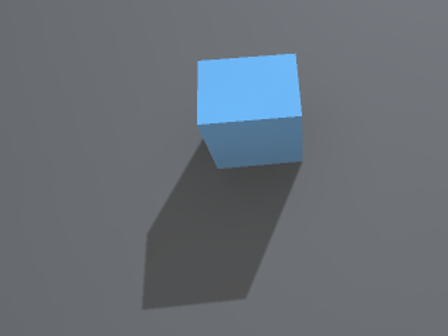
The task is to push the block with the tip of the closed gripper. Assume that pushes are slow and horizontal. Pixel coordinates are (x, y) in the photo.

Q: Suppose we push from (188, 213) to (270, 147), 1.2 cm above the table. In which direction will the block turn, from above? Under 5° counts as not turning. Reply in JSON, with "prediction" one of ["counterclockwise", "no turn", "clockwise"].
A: {"prediction": "counterclockwise"}
